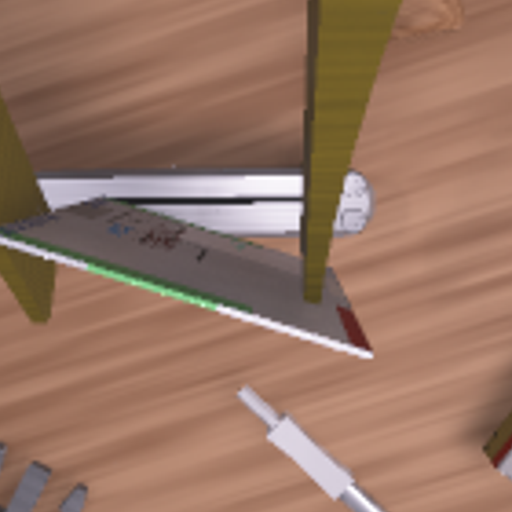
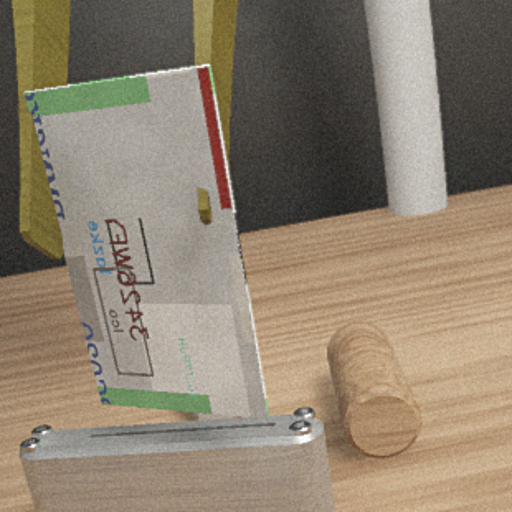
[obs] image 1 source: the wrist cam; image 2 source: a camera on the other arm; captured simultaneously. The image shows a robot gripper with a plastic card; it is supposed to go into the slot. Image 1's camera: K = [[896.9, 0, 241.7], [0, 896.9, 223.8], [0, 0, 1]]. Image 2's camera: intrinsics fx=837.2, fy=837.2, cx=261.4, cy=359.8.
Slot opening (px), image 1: (202, 200)
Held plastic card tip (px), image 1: (217, 233)
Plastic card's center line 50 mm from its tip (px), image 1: (198, 260)
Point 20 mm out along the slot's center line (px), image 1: (195, 206)
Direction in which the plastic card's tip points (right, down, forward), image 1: [0.04, -0.08, 1.00]
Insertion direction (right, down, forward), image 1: [0.04, -0.08, 1.00]
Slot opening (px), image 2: (180, 430)
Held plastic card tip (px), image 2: (181, 411)
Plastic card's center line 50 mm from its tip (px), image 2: (143, 230)
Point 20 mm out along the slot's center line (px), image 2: (166, 365)
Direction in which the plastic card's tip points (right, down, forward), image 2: [0.15, 0.92, 0.37]
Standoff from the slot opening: 9 mm
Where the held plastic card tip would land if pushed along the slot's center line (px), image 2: (187, 441)
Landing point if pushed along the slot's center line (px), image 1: (219, 229)
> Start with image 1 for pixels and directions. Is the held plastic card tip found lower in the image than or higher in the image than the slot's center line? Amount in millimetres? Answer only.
Lower, 7 mm
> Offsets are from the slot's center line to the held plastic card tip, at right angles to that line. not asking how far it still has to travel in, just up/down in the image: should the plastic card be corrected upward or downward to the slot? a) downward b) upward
b
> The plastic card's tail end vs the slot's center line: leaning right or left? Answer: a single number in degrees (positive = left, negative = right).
0
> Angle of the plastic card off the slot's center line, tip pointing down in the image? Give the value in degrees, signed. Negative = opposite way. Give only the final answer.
0
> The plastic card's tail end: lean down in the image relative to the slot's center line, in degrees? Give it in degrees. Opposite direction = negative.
0
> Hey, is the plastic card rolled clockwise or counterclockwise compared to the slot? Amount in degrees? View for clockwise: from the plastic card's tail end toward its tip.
Clockwise, 18 deg
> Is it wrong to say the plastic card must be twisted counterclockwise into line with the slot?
No
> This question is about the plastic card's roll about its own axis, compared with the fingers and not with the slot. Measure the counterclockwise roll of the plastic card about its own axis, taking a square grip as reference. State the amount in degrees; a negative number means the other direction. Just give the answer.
-18
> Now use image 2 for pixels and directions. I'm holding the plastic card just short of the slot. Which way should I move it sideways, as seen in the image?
Left.
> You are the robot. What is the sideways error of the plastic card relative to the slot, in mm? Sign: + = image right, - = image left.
+1 mm
